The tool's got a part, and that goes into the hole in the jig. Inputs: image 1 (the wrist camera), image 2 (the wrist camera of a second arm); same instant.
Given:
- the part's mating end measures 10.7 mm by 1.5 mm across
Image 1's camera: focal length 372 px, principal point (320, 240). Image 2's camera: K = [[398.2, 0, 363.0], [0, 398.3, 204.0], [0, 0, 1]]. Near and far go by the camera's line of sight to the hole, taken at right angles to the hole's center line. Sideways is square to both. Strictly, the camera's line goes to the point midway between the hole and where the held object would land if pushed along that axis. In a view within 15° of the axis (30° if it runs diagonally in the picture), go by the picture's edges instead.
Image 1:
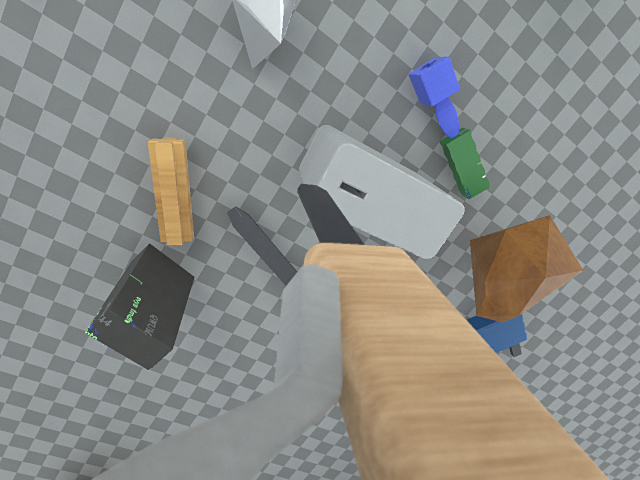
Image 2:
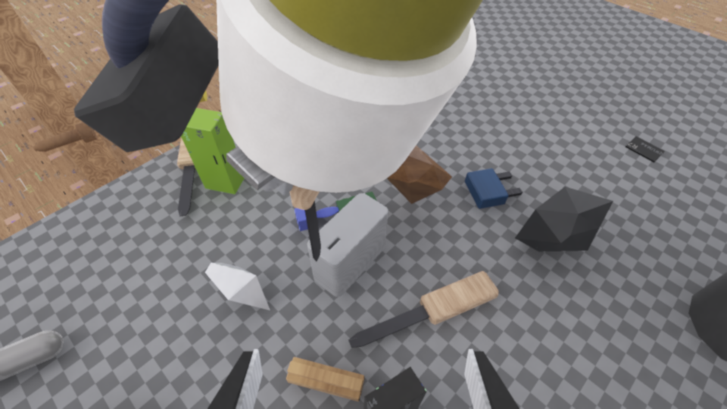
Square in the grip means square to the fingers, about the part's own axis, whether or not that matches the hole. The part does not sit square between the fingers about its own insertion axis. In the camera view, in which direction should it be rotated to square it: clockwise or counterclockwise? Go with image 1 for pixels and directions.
Clockwise
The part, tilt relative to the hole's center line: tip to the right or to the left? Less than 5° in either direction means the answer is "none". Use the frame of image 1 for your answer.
none
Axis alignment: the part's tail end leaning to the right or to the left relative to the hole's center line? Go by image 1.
Right
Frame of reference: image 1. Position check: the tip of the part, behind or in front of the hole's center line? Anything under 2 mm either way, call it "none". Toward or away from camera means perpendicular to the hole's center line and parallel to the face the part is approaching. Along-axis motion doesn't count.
In front
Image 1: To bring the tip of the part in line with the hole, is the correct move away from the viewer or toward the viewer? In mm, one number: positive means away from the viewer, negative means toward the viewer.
15.3
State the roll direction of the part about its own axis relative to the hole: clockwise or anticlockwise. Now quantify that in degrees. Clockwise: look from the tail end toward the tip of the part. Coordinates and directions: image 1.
19.7° anticlockwise
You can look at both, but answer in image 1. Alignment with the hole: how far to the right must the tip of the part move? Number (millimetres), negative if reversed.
13.9
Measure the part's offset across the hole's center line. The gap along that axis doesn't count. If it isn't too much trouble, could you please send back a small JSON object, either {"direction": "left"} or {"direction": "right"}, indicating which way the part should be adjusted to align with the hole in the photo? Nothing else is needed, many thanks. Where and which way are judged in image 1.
{"direction": "right"}
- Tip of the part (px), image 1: (308, 185)
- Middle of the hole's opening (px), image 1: (353, 191)
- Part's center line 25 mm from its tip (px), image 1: (320, 206)
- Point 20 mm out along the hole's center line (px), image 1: (366, 207)
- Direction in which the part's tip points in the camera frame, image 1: [-0.18, -0.40, 0.90]
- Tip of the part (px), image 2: (318, 258)
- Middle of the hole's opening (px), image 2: (333, 243)
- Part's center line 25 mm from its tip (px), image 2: (314, 236)
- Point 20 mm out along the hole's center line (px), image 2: (332, 227)
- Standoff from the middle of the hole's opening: 9.1 mm
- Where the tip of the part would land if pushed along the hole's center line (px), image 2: (319, 264)
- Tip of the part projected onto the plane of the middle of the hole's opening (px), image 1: (305, 178)
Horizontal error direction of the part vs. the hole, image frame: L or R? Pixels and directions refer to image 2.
L
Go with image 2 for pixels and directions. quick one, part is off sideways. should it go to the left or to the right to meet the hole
to the right
